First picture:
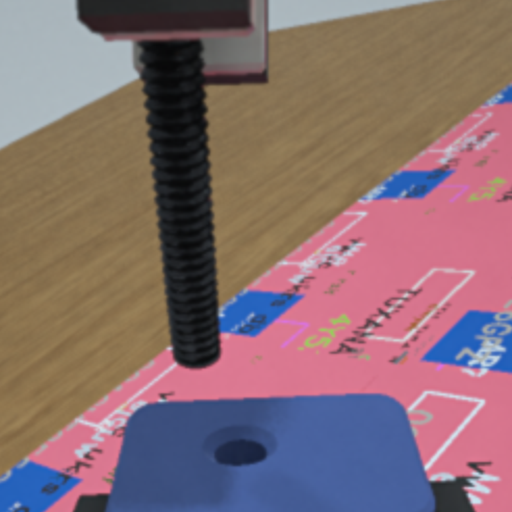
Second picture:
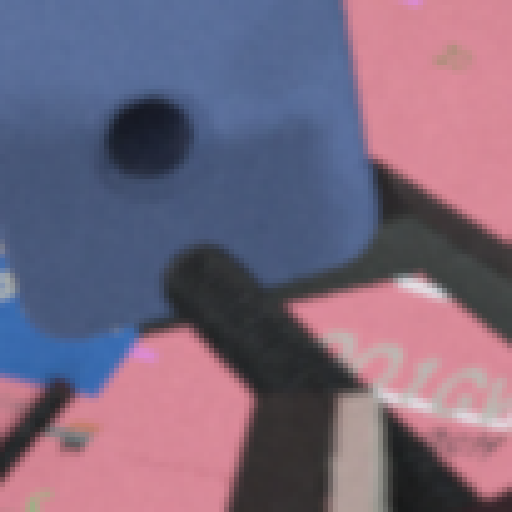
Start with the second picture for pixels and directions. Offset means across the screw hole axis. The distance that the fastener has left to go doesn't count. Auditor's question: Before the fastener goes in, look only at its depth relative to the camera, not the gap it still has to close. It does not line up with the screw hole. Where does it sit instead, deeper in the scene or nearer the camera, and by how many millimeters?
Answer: Deeper in the scene, 4.2 mm
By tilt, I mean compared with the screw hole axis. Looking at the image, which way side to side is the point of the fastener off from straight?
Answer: Left
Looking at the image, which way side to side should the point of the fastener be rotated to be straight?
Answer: Right
